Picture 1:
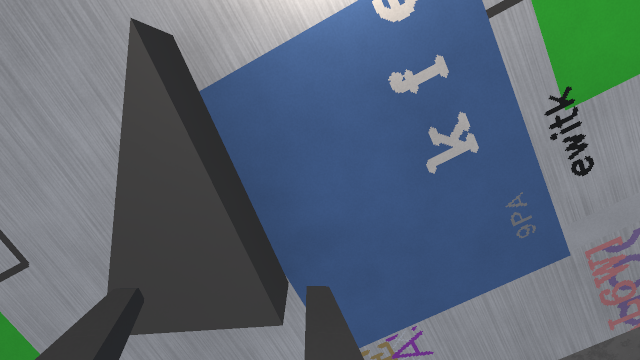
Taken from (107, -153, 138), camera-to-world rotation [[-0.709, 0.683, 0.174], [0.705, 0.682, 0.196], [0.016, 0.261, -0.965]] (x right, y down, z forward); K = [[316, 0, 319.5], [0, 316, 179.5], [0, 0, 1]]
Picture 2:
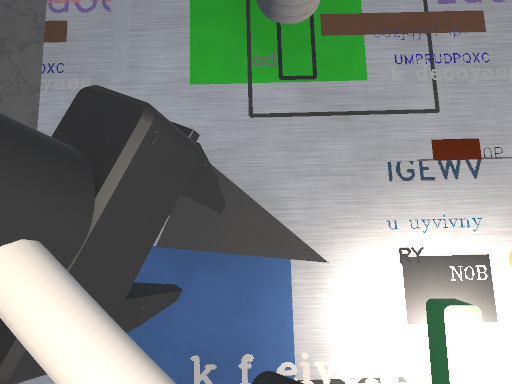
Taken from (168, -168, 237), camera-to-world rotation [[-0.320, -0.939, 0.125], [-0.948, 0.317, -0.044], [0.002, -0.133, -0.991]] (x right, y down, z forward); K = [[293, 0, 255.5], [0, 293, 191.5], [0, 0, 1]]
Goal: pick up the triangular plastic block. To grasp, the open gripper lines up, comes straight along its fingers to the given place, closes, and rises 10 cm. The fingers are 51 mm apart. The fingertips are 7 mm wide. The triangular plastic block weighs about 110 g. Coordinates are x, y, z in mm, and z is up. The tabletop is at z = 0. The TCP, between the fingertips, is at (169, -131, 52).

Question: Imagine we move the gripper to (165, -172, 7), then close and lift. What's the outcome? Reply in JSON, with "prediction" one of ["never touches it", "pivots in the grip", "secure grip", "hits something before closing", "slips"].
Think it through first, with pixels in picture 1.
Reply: Open fingertips: (123, 161) and (245, 161)
Their height above the table: 7 mm
Way in: clear.
The fingers overlap it by 26 mm from their tips.
Width at the pads: 40 mm
Once gripped, the pads press on it about 20° from head-on.
Weight: about 110 g
Center of mass: (191, 228)
The pads can hold that.
Answer: {"prediction": "secure grip"}
